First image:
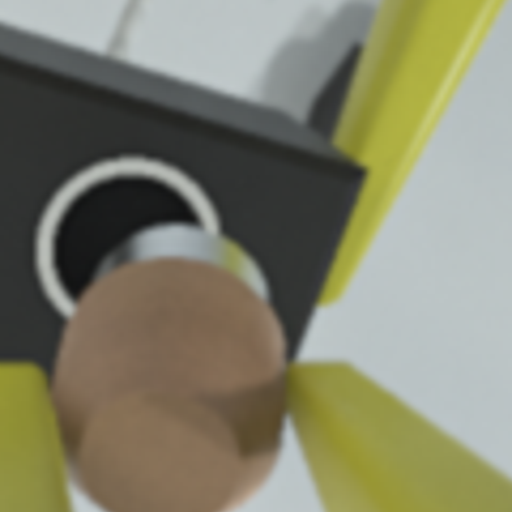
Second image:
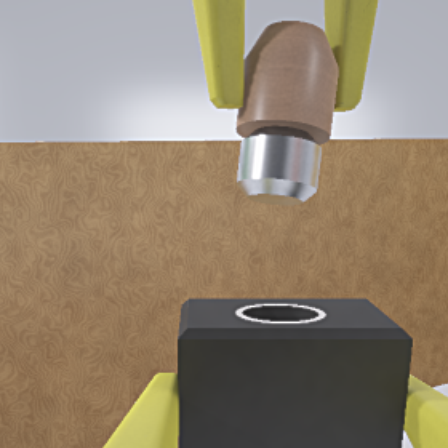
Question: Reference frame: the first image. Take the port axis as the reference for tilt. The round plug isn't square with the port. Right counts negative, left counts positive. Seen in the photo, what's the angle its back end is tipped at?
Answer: 9.7°
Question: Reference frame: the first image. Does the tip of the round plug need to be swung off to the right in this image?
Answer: No.
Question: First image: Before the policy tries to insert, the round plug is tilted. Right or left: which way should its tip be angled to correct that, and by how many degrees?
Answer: Left, 9.7 degrees
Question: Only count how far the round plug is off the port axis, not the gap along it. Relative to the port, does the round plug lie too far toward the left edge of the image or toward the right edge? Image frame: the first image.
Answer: It lies too far toward the right edge.
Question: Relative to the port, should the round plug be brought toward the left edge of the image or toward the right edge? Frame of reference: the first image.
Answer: It should be brought toward the left edge.
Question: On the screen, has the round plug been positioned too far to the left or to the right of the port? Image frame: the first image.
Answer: It has been positioned too far to the right.
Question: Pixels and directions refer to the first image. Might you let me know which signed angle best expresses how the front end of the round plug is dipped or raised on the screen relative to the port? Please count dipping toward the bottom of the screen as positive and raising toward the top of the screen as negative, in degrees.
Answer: -10.5°
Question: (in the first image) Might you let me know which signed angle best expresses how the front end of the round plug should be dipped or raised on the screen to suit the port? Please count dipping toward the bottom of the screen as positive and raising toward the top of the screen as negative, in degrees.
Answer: +10.5°
